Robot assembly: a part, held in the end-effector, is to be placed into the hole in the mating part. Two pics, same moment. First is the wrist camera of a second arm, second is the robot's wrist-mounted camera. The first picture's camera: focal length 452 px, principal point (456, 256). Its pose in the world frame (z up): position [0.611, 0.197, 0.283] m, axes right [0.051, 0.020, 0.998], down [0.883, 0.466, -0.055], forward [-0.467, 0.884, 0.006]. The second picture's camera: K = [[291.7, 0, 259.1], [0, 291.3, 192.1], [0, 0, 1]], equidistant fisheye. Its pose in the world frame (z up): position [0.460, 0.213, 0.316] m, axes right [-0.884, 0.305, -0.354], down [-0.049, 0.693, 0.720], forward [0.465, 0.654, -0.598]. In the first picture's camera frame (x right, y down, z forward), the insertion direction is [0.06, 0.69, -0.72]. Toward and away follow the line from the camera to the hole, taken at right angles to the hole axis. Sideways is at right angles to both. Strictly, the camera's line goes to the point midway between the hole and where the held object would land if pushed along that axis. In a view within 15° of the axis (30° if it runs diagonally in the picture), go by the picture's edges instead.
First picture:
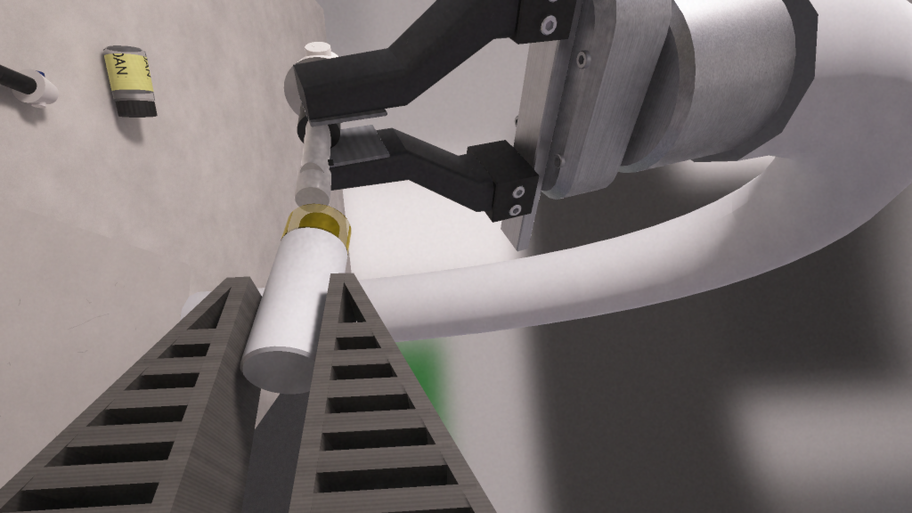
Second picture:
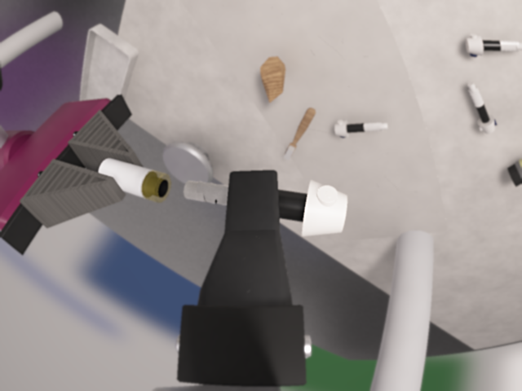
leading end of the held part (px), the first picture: (312, 200)
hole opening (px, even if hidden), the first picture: (319, 227)
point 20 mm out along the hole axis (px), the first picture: (332, 176)
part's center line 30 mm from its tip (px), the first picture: (318, 132)
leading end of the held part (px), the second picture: (187, 189)
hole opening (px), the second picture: (163, 188)
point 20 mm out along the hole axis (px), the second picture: (201, 200)
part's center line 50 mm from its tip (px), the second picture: (300, 207)
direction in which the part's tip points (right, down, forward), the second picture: [-0.97, -0.14, 0.21]
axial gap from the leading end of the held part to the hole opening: 11.0 mm
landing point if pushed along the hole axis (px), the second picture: (167, 183)
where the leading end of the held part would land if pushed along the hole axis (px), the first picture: (304, 230)
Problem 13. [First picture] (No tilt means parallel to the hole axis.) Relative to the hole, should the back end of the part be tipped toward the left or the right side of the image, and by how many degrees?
Toward the right side, 6 degrees
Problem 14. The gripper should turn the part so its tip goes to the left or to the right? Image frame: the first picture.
So the tip goes to the left.
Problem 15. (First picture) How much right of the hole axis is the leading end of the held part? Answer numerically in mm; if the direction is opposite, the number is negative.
-3.1
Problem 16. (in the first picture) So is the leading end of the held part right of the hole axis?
no
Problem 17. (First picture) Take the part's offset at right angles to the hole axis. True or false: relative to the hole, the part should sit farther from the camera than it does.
False
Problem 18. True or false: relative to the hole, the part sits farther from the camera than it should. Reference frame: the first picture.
True
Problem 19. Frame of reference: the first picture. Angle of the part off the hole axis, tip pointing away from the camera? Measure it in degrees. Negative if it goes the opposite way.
1
